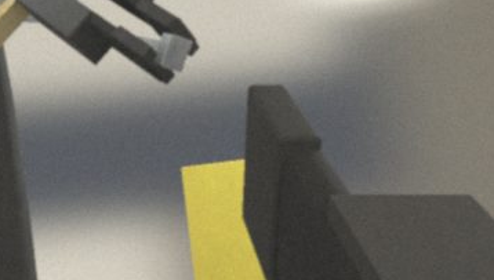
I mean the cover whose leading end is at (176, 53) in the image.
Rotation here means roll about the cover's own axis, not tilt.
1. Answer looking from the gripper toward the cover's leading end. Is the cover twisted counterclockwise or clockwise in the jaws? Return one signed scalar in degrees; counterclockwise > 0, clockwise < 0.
-22
